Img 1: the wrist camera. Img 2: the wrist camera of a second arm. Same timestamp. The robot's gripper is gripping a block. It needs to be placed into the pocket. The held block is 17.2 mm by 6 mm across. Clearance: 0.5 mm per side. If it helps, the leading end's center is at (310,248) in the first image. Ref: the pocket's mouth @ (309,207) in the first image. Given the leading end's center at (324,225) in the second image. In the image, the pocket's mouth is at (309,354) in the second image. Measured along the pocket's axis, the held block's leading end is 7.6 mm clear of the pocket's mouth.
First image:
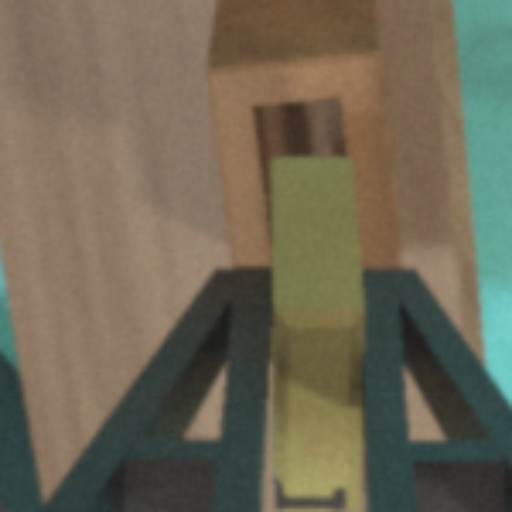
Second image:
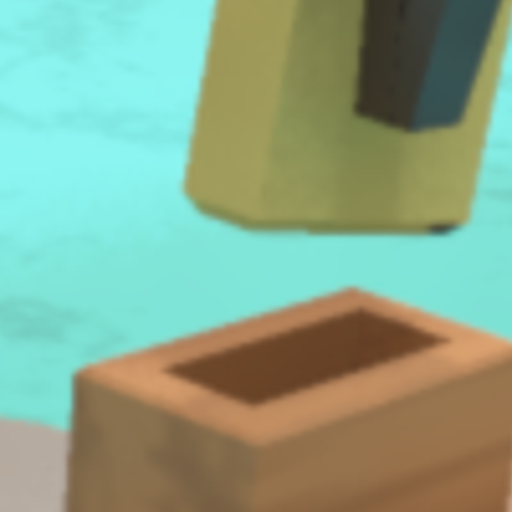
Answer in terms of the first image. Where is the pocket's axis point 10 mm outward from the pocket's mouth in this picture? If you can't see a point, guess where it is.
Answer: (308,257)

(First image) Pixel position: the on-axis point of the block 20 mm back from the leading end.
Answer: (317,401)

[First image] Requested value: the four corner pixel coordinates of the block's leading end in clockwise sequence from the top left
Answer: (284,162), (338,162), (336,329), (284,330)

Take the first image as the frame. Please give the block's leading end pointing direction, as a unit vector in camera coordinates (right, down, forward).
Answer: [-0.03, -0.50, 0.86]

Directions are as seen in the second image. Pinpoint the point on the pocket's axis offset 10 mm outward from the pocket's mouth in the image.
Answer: (327,185)

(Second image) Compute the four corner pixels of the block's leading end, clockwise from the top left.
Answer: (201,214), (391,219), (441,236), (252,233)

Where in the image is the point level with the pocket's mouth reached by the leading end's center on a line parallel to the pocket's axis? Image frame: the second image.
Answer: (311,353)

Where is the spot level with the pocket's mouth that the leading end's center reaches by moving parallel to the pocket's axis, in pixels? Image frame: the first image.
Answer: (311,211)

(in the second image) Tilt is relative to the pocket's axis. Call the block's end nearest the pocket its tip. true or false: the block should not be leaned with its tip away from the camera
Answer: false

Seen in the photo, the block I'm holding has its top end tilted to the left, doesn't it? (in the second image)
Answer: No

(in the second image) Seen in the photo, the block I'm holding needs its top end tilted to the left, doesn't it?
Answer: Yes

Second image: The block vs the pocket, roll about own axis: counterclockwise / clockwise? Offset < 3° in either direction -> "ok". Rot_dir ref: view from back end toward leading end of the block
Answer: clockwise
